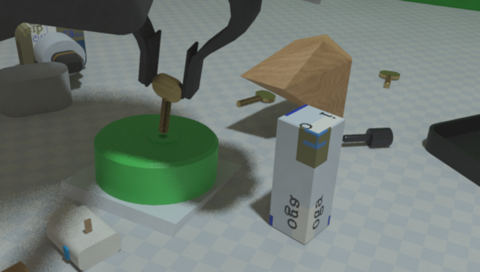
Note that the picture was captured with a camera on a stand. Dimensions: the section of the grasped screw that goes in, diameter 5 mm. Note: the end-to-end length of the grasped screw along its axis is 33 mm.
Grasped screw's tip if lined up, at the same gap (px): [163, 121]
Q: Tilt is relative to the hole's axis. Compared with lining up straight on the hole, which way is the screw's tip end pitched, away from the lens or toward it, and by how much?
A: Away from the lens, 13°
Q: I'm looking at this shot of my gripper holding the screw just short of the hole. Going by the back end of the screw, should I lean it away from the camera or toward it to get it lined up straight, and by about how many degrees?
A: Away from the camera, 13°
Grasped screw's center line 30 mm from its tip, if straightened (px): [164, 75]
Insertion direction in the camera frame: [-0.08, 0.91, 0.41]
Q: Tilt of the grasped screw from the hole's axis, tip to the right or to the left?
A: Left
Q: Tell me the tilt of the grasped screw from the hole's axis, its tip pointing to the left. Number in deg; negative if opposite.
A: 5
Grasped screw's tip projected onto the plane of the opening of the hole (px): [163, 146]
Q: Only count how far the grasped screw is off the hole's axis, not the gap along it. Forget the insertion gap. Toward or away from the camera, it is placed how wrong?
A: Too much toward the camera
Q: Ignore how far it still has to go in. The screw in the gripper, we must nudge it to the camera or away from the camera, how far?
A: Away from the camera, 13.1 mm.
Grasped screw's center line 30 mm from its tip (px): [169, 81]
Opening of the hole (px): [162, 136]
